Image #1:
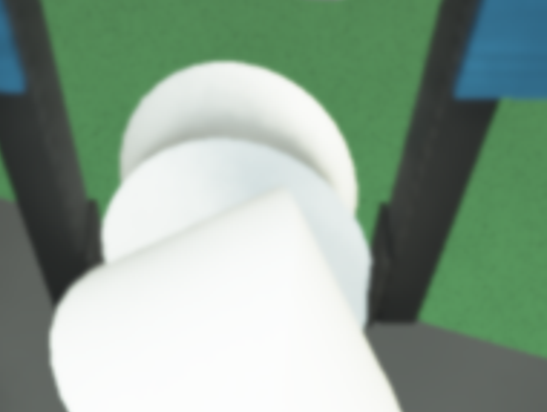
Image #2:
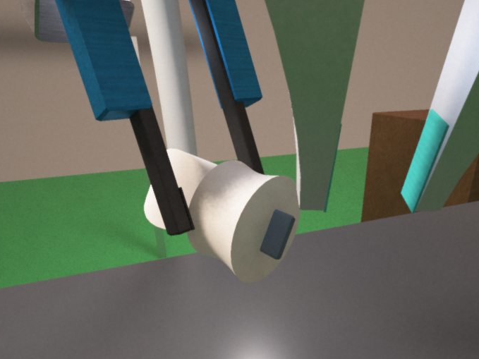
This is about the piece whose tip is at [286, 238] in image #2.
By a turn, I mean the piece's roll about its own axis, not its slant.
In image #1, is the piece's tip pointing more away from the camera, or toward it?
Away
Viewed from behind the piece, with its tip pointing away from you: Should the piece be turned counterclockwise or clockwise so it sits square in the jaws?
Clockwise
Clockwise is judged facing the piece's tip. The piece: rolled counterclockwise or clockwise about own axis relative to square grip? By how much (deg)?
27 deg clockwise
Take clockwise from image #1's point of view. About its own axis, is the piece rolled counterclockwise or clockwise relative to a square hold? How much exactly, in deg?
27 deg counterclockwise
